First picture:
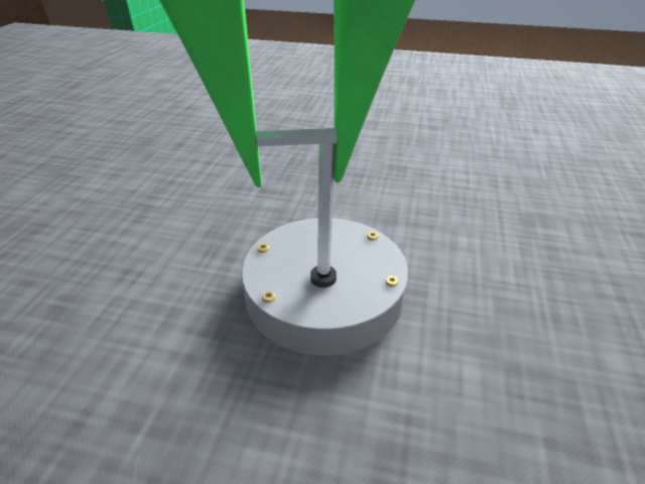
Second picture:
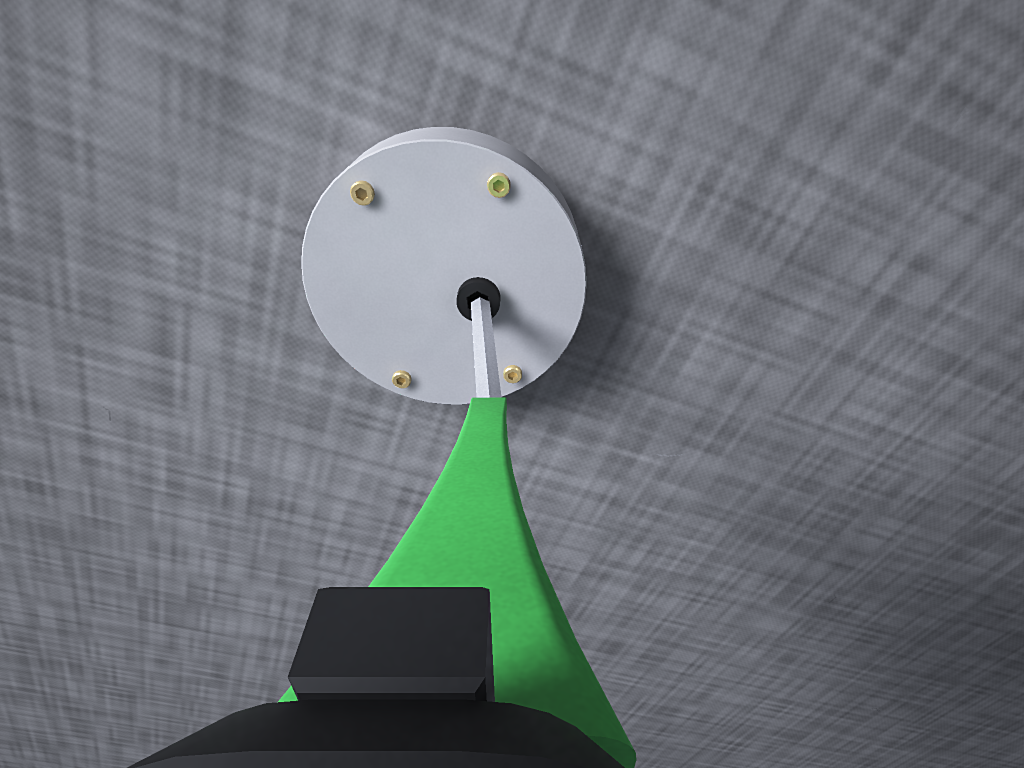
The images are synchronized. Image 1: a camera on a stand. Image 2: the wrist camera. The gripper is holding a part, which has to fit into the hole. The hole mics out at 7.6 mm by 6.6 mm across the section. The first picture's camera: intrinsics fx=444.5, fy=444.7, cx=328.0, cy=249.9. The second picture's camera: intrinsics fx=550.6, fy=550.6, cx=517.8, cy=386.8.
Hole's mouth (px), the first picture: (323, 273)
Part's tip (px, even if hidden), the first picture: (323, 270)
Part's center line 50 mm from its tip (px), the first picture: (325, 194)
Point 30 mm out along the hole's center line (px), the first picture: (323, 227)
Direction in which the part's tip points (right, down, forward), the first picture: [-0.03, 0.71, 0.71]
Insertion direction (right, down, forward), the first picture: [-0.01, 0.77, 0.64]
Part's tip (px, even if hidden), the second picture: (480, 306)
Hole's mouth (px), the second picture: (478, 302)
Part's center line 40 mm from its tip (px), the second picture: (486, 374)
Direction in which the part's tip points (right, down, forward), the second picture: [-0.10, -0.56, 0.83]
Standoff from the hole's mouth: 3 mm
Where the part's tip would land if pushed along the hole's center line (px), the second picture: (480, 302)
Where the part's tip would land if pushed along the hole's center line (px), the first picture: (323, 274)
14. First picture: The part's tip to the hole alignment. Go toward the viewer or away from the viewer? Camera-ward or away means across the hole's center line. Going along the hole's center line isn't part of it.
Away
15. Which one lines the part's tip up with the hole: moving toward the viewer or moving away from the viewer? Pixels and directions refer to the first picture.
Away
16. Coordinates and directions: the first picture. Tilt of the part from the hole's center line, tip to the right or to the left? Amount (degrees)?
Left, 1.1°
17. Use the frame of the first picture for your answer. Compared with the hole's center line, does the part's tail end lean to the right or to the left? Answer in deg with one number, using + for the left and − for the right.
-1.1
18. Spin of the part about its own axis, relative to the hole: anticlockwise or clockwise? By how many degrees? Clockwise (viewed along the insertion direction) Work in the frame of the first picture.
Clockwise, 3.2°
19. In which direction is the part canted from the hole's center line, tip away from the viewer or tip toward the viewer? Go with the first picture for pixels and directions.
Away
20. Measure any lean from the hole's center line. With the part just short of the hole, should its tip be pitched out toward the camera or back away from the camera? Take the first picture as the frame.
Out toward the camera
